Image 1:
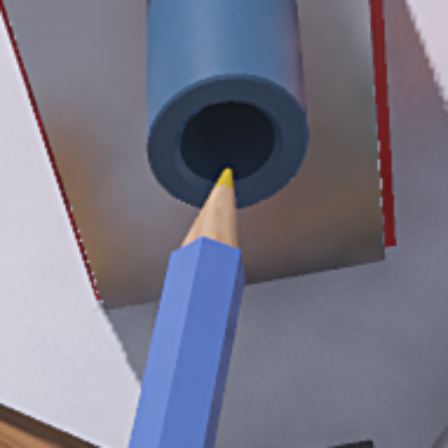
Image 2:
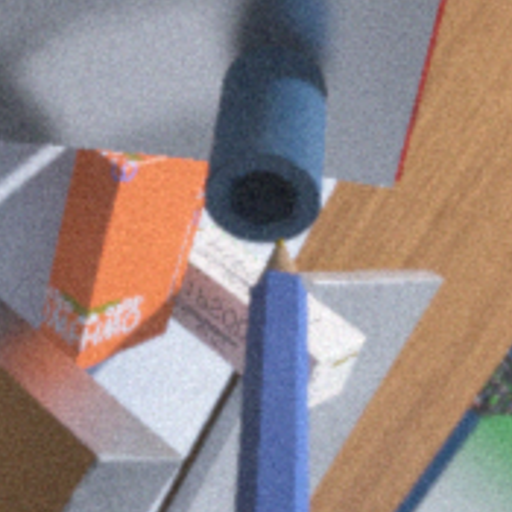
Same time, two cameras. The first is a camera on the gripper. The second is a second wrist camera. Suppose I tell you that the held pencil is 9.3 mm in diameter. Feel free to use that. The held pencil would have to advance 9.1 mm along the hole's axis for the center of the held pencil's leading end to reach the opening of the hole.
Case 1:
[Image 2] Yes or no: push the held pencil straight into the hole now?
No. Swing the held pencil's tail end 10 degrees farther from the camera, pivoting on its leading end. Move the held pencil 3.8 mm left. Then guide it straight in.
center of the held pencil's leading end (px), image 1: (227, 172)
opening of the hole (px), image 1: (227, 148)
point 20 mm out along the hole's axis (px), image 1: (232, 260)
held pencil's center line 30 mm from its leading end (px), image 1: (189, 359)
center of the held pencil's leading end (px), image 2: (280, 240)
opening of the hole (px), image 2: (261, 201)
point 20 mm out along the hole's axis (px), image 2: (253, 280)
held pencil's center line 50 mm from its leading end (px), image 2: (273, 440)
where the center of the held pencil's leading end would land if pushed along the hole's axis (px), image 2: (283, 206)
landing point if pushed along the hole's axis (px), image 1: (225, 122)

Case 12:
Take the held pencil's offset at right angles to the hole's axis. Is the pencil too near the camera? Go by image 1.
Yes
